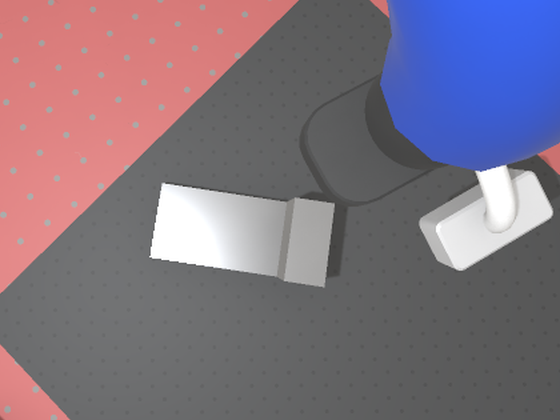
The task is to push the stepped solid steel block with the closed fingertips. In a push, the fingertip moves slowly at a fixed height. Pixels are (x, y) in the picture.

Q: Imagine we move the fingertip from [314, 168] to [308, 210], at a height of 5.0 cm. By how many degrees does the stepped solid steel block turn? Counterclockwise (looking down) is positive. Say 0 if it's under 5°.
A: -11
